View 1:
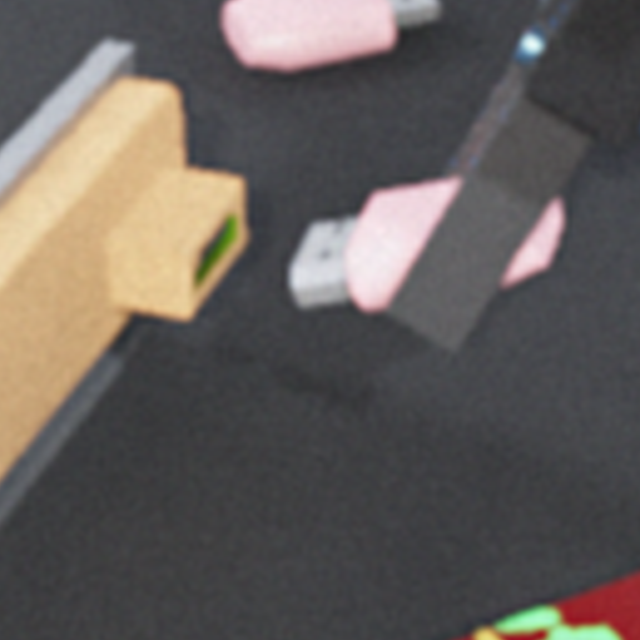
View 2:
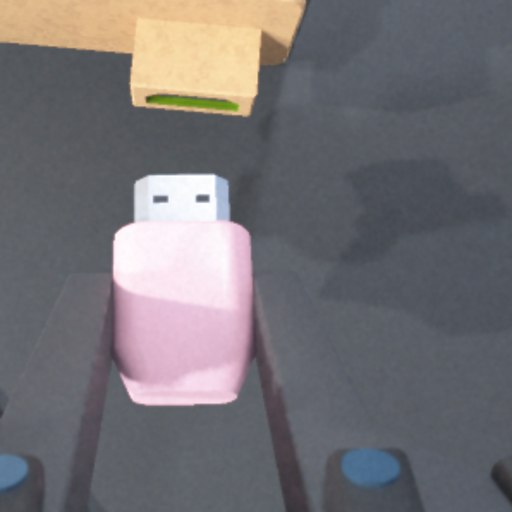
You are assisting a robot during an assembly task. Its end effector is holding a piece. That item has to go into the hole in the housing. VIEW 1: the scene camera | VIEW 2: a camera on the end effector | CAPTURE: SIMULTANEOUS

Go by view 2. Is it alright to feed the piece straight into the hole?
No. Swing the piece's tail end 5° left and 17° to the far side, pivoting on its leading end. Shift the piece 1 mm right and 1 mm to the far side. Then guide it straight in.
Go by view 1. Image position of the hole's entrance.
[216, 247]
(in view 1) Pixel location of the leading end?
[307, 262]
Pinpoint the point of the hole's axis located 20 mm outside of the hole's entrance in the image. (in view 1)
[359, 272]
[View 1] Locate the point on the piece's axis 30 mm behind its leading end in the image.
[523, 227]
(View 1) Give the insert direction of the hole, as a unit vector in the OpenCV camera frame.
[-0.93, -0.09, 0.35]
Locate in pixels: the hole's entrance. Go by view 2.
[192, 101]
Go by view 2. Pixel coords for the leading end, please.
[181, 181]
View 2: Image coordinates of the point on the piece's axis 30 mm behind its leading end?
[184, 375]
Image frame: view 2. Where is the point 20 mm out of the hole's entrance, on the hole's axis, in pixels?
[180, 227]
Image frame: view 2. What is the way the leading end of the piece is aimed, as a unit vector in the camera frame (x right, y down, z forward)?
[-0.02, -0.86, 0.51]
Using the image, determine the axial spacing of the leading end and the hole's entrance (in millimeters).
13 mm
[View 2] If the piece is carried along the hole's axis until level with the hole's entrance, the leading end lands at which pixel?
[189, 100]
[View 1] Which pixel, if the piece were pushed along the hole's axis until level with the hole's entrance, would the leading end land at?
[214, 246]
